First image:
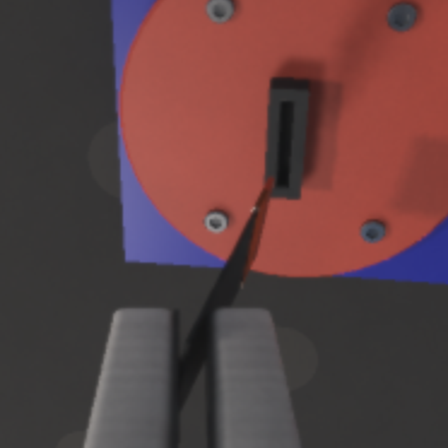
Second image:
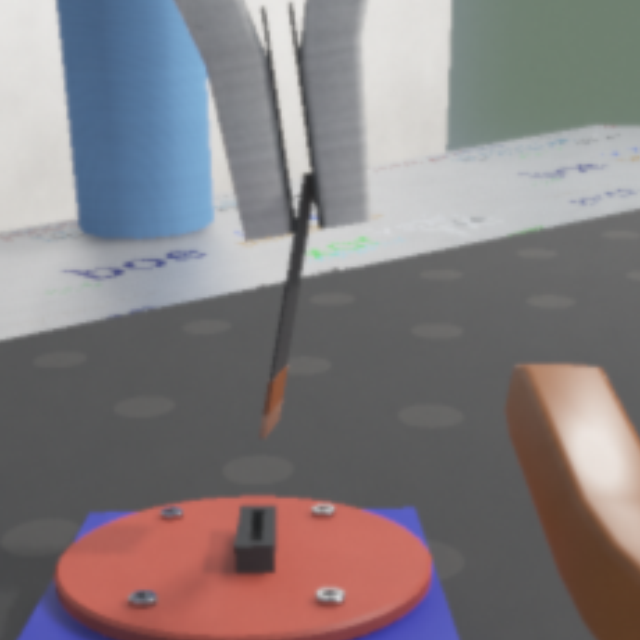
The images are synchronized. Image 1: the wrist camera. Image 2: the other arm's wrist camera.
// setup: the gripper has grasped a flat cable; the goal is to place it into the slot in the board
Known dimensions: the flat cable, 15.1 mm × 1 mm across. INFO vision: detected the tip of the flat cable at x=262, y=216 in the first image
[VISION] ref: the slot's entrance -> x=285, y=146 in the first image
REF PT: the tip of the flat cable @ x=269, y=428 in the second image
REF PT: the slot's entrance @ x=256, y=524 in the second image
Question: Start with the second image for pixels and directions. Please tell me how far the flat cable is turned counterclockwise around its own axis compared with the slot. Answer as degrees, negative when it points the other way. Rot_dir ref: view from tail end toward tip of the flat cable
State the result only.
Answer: -9

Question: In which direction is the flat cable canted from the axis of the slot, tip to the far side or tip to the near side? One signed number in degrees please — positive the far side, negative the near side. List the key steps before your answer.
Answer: If it were straight, the flat cable would be seen about 75° from end-on
It's seen about 75° from end-on
Its tail end leans 75 - 75 = 0°
So: 0

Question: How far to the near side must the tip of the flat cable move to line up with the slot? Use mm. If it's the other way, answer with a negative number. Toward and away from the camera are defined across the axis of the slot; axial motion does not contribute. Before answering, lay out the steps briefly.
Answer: The second image: tip at x=269, y=428, slot at x=256, y=524
The first image: tip at x=262, y=216, slot at x=285, y=146
Let g be the gap along the axis, d the offset away from the second image's camera, and s the offset to the right in the second image
s ≈ 2.8 mm
In the second image it looks 16.8 mm out along the axis: 0.94 g + 0.34 d = 16.8
In the first image it looks 11.6 mm out along the axis: 0.45 g + 0.89 d + 0.06 s = 11.6
Solving: g = 16.2 mm, d = 4.7 mm
So: 4.7

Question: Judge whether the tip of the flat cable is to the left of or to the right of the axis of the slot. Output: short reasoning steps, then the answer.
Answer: Tip at x=269, y=428, slot at x=256, y=524
Gap along the axis ≈ 16.2 mm
Pushed straight in, it lands at x=271, y=515
Its miss has a component of 15.6 px right
Scale that way ≈ 5.62 px/mm
Offset = 15.6 / 5.62 = 2.8 mm
So: right

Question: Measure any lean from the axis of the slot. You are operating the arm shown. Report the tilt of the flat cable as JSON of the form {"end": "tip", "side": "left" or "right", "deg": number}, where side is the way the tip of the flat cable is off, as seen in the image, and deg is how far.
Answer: {"end": "tip", "side": "left", "deg": 10}

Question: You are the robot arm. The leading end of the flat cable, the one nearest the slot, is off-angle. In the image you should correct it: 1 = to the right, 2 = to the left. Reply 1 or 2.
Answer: 1

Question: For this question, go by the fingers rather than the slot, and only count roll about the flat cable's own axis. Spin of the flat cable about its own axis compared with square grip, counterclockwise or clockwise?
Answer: clockwise
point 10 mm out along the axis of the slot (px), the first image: x=282, y=173
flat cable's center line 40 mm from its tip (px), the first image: x=188, y=367
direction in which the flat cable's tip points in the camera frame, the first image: [0.29, -0.58, 0.76]
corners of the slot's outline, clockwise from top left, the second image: x=252, y=509, x=263, y=509, x=261, y=541, x=248, y=541
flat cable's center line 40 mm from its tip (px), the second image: x=307, y=197
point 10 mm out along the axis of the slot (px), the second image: x=254, y=470
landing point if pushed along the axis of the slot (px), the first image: x=268, y=169

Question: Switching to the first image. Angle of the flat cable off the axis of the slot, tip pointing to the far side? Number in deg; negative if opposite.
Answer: -1
